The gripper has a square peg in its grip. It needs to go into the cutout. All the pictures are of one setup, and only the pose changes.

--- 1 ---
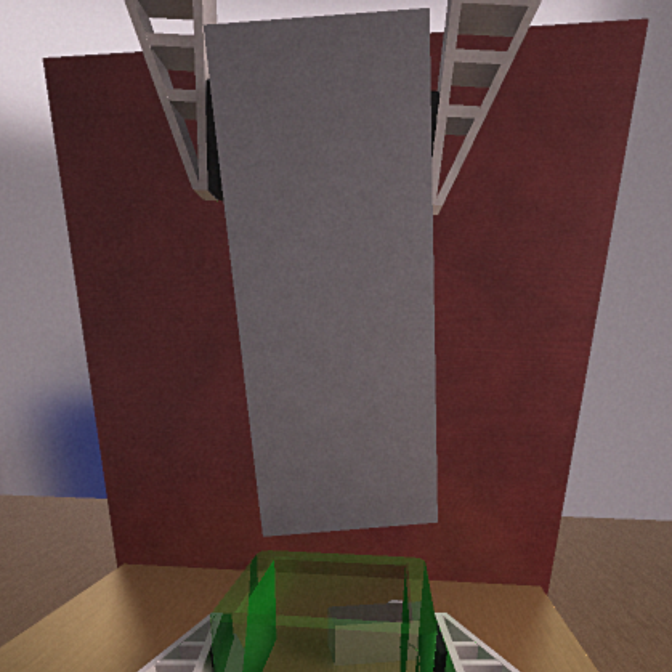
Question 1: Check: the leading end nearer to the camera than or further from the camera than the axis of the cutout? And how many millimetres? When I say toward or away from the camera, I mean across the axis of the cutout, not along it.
Further, 3.8 mm
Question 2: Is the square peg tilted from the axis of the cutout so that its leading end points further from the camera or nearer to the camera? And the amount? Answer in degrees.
Nearer, 4 degrees
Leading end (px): (345, 514)
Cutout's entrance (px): (332, 584)

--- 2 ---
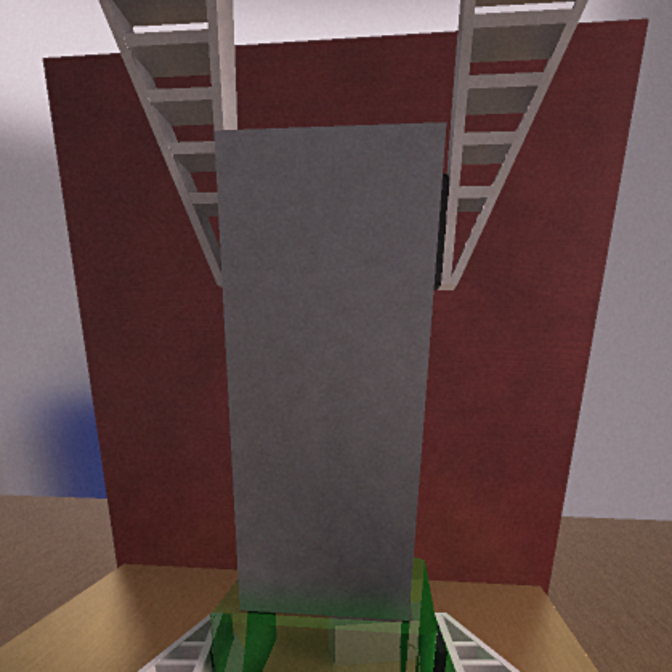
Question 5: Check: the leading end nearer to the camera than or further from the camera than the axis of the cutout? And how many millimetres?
0.0 mm
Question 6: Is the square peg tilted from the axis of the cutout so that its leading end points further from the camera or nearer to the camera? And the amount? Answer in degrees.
0 degrees
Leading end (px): (332, 583)
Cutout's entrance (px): (332, 584)

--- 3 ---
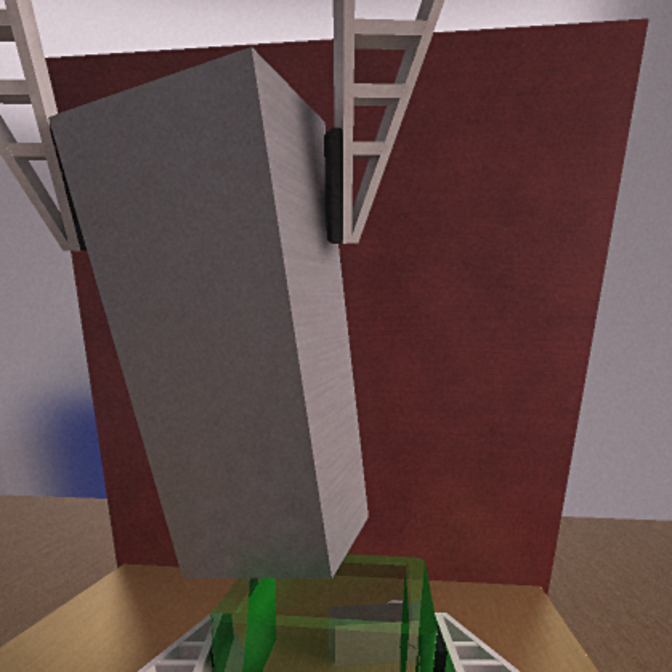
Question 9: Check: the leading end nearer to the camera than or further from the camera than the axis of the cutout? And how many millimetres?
Further, 7.0 mm
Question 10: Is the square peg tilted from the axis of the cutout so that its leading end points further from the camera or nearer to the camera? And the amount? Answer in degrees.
Further, 4 degrees
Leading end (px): (282, 545)
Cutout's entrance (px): (332, 584)

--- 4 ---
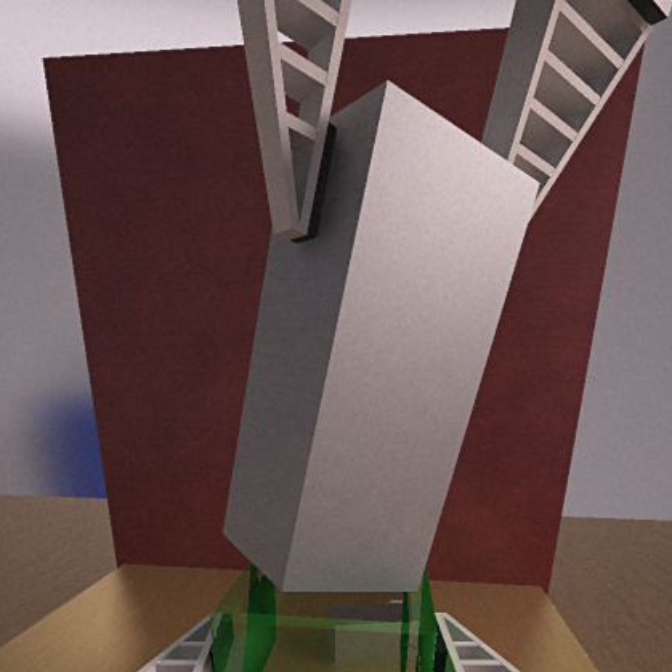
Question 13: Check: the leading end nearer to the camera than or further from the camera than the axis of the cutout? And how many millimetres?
Further, 2.9 mm
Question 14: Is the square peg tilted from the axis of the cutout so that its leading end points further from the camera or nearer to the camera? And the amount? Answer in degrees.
Nearer, 2 degrees
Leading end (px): (316, 561)
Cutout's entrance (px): (332, 584)

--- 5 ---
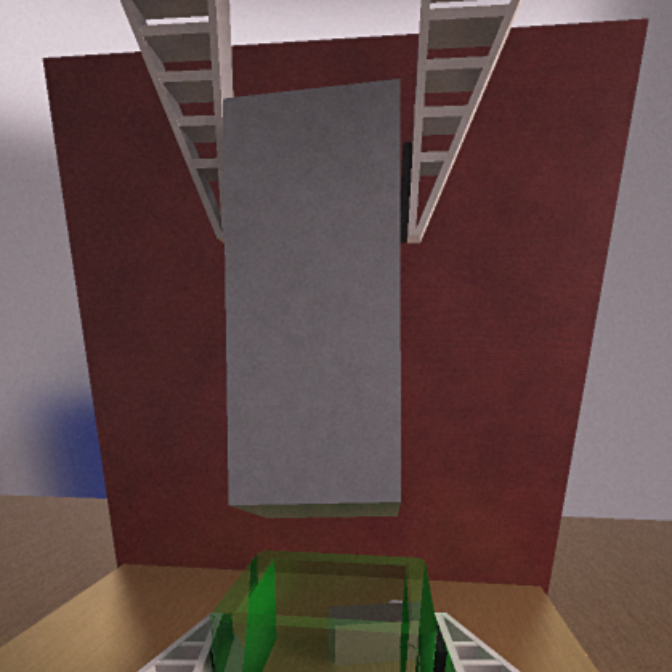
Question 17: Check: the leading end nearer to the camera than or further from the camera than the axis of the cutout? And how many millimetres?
Further, 5.8 mm
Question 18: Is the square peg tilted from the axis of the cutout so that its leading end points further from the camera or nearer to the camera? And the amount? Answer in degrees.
Nearer, 19 degrees
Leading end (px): (323, 511)
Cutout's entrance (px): (332, 584)

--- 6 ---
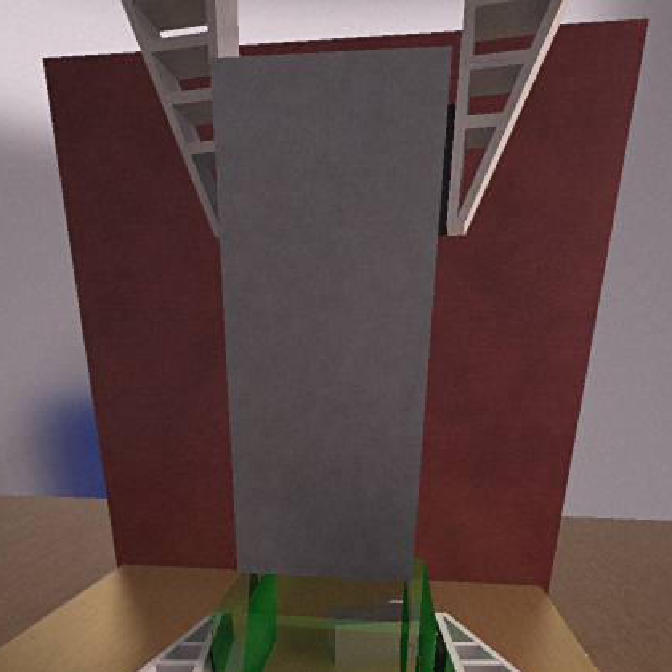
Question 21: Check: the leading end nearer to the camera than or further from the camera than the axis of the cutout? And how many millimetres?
Nearer, 0.1 mm
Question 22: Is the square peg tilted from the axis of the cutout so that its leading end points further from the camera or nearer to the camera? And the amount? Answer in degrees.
0 degrees
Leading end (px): (332, 549)
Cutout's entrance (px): (332, 584)

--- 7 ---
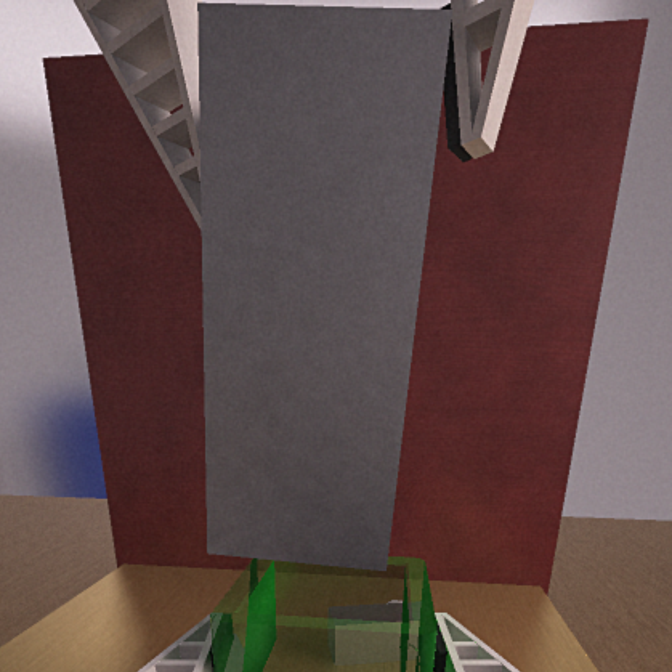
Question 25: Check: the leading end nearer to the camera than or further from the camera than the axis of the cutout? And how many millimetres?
Nearer, 2.5 mm
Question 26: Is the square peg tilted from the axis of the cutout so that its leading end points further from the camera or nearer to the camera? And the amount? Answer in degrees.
0 degrees
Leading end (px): (308, 536)
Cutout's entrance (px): (332, 584)

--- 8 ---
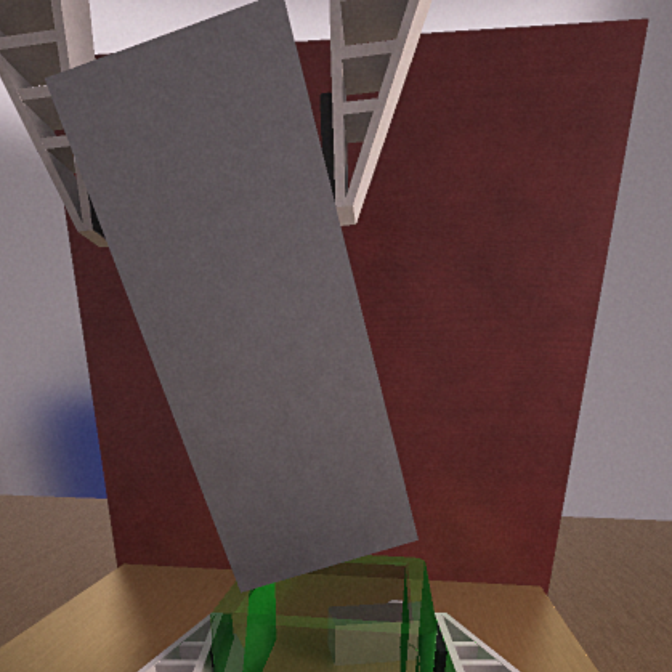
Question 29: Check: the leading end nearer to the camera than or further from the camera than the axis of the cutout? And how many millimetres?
Nearer, 5.4 mm
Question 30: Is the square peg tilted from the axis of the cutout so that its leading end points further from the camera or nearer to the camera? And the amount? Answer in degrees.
Nearer, 1 degree
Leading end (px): (325, 542)
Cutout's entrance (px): (332, 584)
